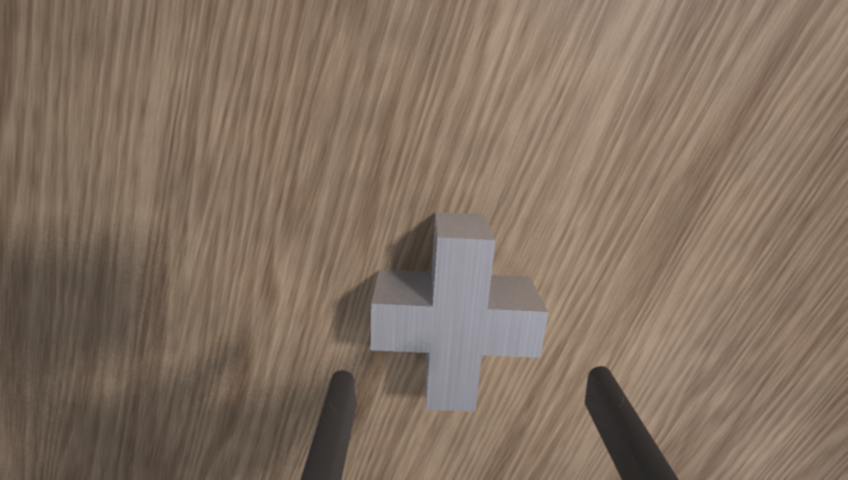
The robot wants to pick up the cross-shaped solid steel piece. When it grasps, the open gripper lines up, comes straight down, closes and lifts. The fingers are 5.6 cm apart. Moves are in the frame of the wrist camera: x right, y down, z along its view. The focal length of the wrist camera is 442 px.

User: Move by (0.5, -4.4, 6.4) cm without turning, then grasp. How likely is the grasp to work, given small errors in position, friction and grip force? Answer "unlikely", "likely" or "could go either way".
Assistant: could go either way
